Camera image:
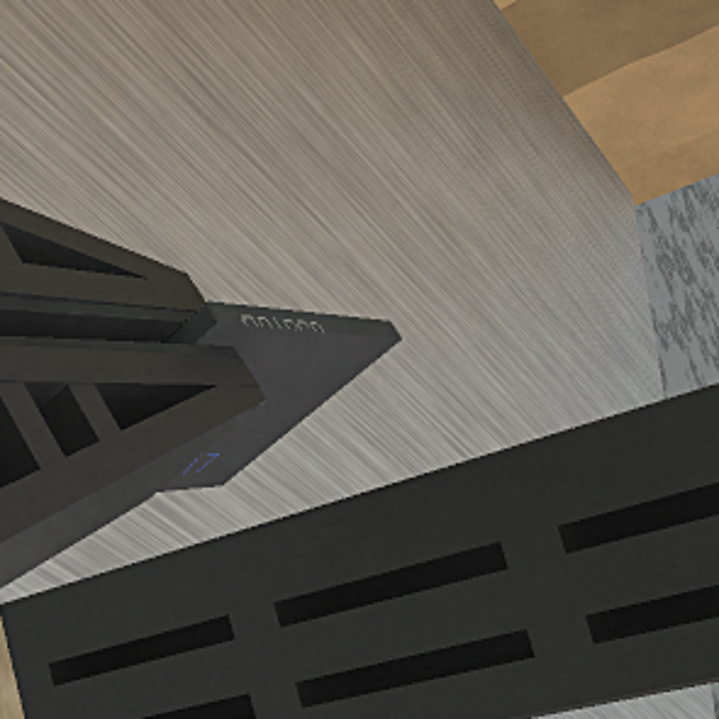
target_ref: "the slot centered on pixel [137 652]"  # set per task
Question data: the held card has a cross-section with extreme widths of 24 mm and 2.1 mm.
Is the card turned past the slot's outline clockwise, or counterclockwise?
counterclockwise
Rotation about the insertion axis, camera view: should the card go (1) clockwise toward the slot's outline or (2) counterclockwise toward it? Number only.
1
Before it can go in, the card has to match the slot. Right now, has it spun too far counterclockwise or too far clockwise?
counterclockwise
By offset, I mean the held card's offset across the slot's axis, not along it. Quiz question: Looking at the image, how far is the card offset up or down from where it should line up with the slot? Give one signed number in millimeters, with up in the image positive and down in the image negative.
+21.6 mm
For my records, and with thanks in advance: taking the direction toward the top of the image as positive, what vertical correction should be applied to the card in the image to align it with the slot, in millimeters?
-21.6 mm
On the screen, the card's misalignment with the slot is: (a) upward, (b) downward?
(a) upward
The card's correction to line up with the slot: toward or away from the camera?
Away
